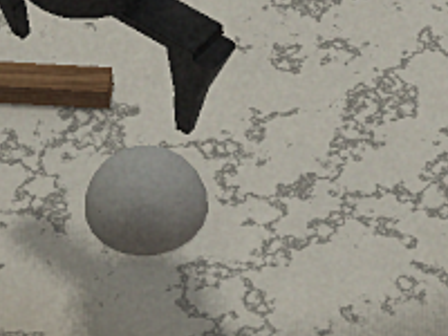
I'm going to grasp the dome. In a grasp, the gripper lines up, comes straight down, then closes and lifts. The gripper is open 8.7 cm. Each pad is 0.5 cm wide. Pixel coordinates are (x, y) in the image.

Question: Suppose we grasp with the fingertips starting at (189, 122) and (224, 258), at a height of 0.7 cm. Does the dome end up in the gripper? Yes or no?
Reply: No
